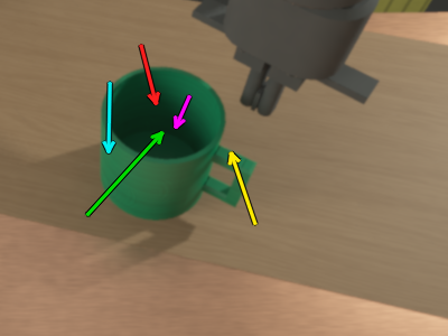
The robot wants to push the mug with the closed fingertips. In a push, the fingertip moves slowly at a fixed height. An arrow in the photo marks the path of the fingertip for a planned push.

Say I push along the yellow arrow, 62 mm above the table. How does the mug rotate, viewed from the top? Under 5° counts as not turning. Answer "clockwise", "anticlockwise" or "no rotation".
anticlockwise
